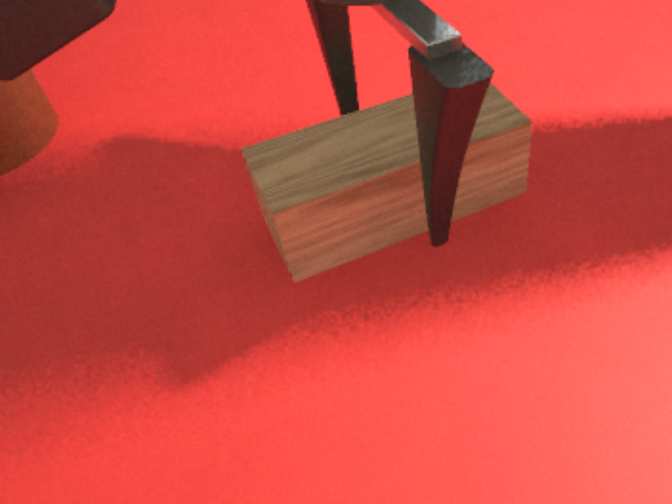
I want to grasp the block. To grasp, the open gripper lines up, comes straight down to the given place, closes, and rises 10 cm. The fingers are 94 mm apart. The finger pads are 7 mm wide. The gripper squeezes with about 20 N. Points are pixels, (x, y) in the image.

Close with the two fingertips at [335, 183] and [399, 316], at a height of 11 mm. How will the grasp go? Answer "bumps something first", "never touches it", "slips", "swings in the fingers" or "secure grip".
bumps something first
